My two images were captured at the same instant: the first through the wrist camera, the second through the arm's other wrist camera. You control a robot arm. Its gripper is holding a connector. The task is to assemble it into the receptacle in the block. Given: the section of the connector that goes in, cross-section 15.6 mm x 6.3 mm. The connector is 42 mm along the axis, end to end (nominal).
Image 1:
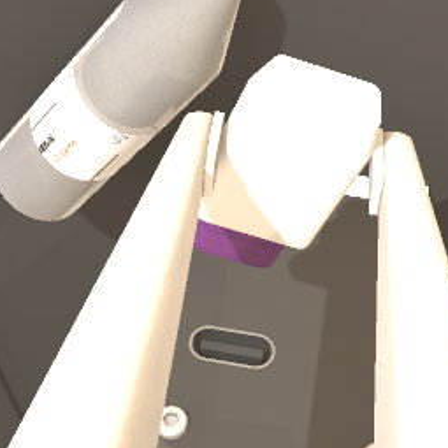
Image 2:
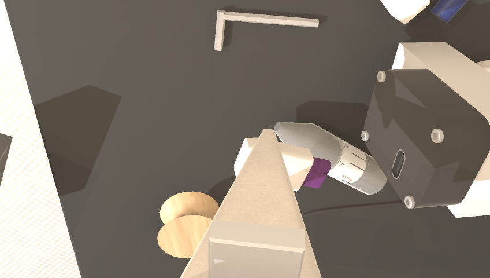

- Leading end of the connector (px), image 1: (231, 245)
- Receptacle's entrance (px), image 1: (231, 347)
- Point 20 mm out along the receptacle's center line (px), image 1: (232, 290)
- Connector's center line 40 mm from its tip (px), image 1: (320, 101)
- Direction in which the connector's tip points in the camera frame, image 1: [-0.31, 0.62, 0.72]
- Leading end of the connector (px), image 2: (323, 174)
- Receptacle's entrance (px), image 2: (398, 164)
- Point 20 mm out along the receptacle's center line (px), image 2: (360, 166)
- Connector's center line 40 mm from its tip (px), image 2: (245, 158)
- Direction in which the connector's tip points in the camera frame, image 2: [0.93, 0.21, 0.30]
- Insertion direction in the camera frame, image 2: [0.99, -0.05, 0.13]
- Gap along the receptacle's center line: 40.6 mm
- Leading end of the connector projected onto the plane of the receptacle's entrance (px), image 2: (402, 169)
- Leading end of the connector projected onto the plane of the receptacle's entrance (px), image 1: (230, 367)
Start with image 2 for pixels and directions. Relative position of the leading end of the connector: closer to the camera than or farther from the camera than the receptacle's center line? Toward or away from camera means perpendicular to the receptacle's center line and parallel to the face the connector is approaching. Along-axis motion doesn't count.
Closer
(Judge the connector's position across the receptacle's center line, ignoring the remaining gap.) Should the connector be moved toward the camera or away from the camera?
away from the camera
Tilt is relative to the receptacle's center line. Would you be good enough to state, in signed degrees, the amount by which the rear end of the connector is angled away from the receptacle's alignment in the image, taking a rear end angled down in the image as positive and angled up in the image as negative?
-14°
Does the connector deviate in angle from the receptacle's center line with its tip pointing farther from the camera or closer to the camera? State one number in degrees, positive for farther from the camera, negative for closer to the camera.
12
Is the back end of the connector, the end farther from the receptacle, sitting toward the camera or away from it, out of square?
Toward the camera
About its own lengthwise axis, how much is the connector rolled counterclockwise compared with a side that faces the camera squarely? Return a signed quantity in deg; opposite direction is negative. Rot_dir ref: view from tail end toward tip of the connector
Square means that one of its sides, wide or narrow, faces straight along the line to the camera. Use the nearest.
-32
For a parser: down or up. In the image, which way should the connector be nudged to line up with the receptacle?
up
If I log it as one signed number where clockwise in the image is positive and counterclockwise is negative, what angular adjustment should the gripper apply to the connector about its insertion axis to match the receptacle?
4°
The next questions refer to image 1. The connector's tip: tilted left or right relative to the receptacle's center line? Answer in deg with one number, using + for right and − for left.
-18
